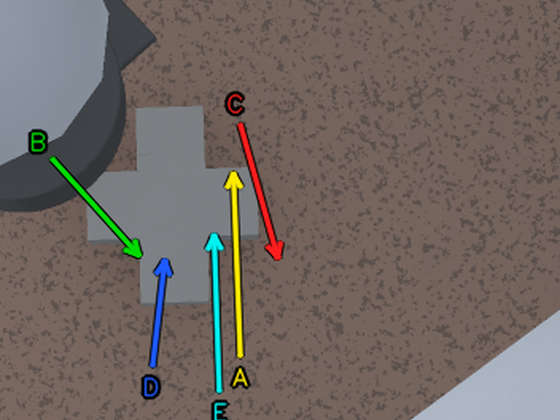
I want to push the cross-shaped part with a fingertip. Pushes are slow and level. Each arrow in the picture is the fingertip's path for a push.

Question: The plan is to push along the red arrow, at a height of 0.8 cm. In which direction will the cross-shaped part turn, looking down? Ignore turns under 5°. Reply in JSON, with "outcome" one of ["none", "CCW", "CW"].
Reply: {"outcome": "CW"}

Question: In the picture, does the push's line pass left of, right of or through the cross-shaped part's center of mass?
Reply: Right of it

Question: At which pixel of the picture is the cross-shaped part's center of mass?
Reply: [172, 206]

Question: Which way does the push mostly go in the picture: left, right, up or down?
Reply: down

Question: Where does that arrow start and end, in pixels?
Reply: From [240, 124] to [277, 257]
